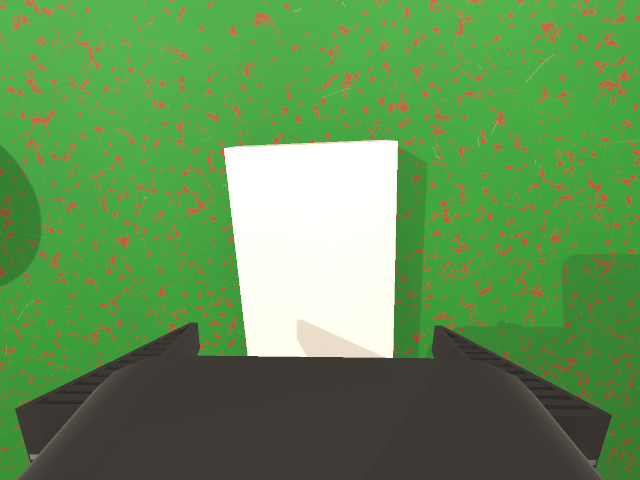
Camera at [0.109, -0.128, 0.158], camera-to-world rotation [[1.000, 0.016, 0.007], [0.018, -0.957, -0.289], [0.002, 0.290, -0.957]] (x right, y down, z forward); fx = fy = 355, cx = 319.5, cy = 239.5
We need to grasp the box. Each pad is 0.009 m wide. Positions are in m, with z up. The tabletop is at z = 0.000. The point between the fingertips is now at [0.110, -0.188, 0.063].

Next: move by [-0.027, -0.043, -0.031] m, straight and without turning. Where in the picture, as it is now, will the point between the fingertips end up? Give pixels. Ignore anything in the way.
[250, 385]

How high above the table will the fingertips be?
0.032 m

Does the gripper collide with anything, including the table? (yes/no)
no
